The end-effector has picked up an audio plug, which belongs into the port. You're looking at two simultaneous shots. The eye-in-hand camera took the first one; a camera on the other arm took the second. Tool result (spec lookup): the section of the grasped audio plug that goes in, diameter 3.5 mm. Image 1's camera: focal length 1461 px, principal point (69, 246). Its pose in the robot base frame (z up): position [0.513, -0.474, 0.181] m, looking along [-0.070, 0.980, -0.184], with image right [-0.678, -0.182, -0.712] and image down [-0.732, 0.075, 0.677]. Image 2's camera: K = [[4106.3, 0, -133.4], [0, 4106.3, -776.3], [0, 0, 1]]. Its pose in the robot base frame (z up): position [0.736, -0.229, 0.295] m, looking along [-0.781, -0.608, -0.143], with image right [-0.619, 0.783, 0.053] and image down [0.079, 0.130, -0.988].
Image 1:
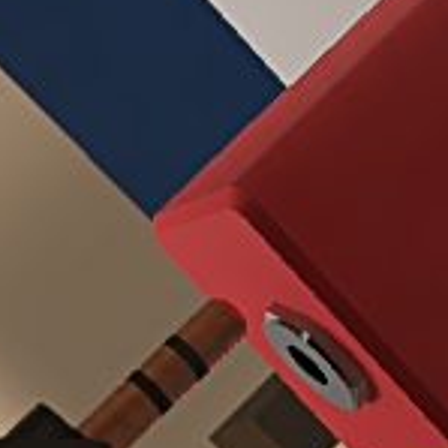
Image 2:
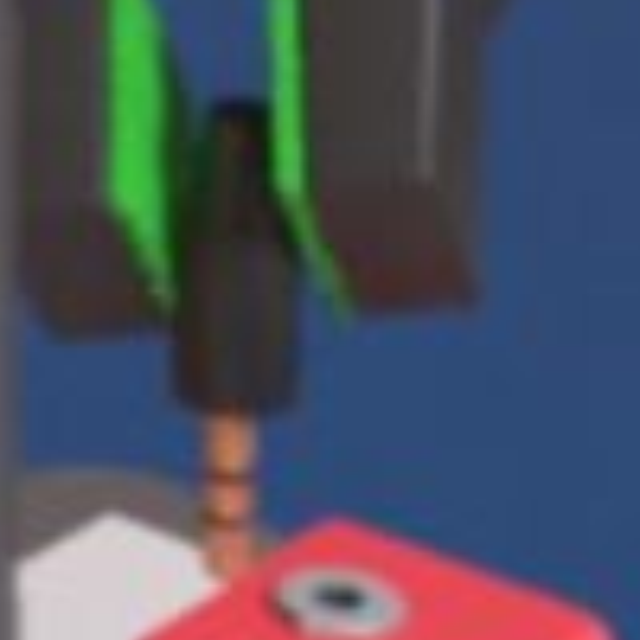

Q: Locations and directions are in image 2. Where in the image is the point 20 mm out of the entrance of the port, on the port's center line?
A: (358, 338)
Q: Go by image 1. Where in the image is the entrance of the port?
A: (308, 364)
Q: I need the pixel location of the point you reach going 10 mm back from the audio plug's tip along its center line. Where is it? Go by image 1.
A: (129, 412)
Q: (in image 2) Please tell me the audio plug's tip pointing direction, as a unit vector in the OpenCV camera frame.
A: [-0.03, 0.99, 0.15]
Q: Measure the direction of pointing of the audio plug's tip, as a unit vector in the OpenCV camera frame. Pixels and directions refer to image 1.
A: [0.72, -0.66, 0.20]
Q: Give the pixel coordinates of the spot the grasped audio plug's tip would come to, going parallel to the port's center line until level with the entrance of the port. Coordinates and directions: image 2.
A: (222, 609)
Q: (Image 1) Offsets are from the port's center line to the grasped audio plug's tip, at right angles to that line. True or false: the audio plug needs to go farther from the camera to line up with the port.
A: True
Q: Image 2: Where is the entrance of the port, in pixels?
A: (339, 598)
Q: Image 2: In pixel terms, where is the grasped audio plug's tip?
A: (224, 574)
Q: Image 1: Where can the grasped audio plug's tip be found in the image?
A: (233, 311)
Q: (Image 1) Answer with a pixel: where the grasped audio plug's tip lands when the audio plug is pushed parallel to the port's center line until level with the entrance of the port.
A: (260, 284)
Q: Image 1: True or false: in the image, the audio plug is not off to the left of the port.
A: False
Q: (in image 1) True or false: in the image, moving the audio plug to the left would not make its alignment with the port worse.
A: False
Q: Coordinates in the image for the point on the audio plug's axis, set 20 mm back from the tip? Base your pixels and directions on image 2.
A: (236, 312)
